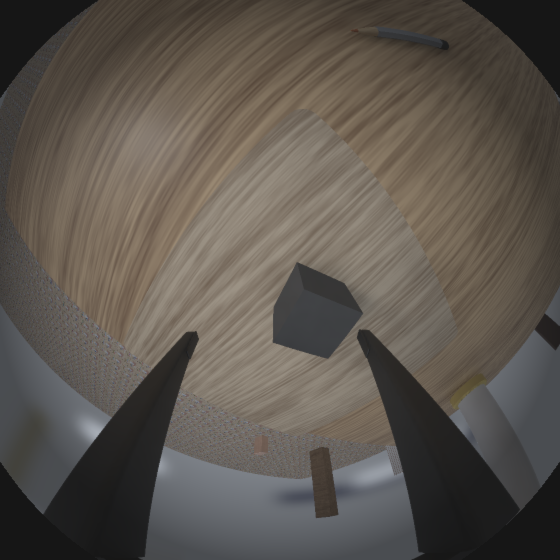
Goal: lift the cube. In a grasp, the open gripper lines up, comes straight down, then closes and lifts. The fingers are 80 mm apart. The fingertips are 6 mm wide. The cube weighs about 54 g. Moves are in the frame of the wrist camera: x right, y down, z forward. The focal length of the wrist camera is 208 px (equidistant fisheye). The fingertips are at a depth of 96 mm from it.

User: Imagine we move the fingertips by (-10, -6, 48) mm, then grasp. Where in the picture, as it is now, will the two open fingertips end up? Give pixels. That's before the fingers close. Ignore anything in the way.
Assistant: (209, 310) and (320, 309)

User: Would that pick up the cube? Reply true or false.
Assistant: false

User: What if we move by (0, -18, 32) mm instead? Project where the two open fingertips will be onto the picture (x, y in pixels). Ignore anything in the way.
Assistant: (215, 295) and (340, 294)
